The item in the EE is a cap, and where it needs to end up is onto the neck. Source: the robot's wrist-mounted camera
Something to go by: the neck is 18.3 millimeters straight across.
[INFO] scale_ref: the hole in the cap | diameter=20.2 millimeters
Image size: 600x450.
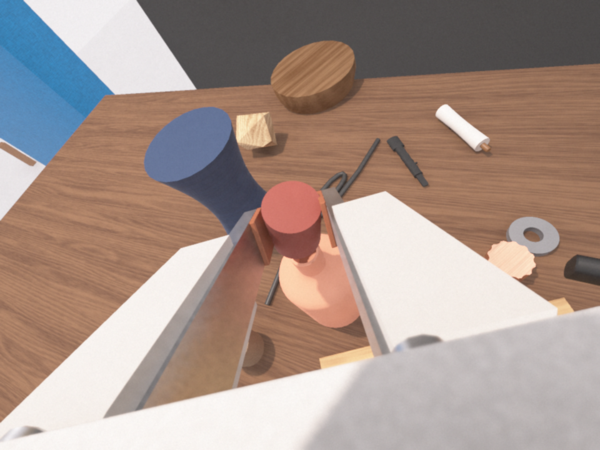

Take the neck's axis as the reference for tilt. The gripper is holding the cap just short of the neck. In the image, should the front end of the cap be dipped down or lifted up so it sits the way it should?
down
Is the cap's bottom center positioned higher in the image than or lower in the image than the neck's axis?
lower
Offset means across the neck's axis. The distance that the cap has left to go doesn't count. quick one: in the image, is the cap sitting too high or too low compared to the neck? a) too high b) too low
b
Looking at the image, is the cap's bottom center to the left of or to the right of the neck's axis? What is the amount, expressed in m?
0.0025 m right
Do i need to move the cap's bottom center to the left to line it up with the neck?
yes
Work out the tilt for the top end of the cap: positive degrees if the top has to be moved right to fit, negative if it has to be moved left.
-13°
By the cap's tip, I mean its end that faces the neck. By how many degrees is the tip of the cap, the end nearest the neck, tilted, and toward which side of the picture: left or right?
13° to the left
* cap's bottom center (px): [296, 236]
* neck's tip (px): [303, 251]
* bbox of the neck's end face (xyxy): [288, 236, 319, 266]
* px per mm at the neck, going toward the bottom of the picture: 1.6
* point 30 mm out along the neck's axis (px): [286, 226]
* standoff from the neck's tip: 0.0218 m
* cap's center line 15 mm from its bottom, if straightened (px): [286, 221]
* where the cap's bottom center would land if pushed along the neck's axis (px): [307, 253]
